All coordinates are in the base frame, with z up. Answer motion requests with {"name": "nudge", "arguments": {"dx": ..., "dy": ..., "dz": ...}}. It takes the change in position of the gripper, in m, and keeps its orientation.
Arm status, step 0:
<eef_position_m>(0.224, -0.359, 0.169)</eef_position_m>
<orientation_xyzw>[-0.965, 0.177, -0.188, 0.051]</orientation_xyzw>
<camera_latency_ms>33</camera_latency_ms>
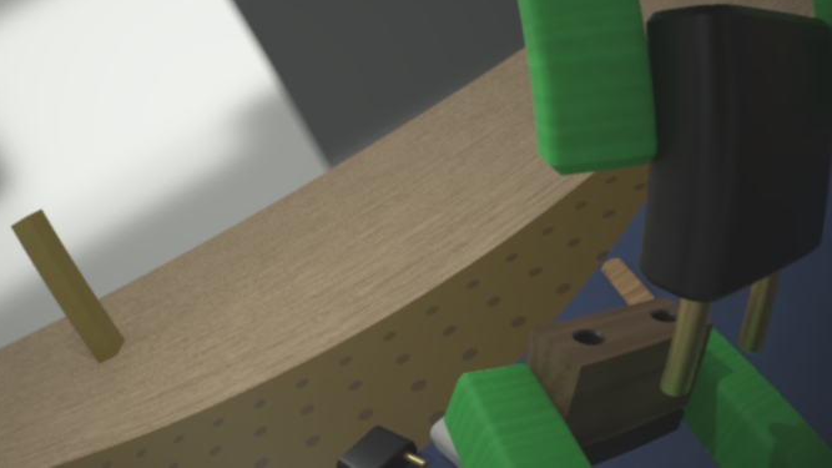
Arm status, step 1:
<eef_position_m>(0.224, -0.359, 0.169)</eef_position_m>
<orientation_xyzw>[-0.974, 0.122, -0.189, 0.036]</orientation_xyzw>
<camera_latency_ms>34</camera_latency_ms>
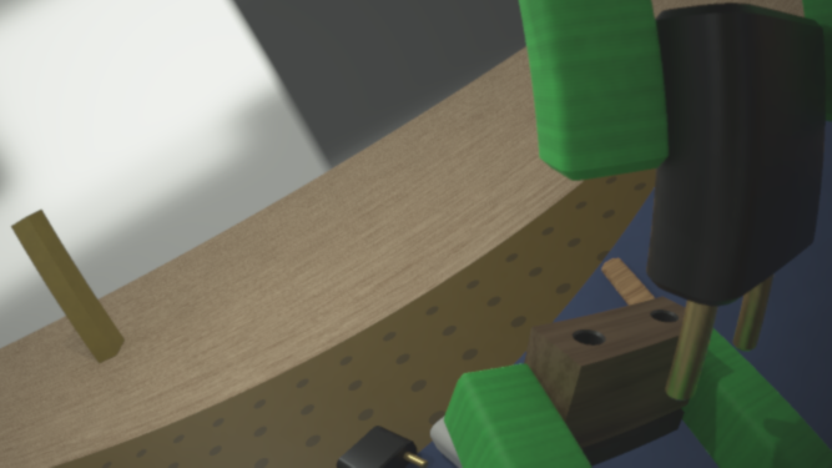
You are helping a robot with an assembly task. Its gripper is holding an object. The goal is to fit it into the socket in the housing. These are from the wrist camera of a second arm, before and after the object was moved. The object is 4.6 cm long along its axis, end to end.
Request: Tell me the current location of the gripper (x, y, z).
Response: (0.224, -0.359, 0.169)
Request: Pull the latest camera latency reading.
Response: 34 ms
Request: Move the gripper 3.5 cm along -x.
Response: {"name": "nudge", "arguments": {"dx": -0.035, "dy": 0.000, "dz": 0.000}}
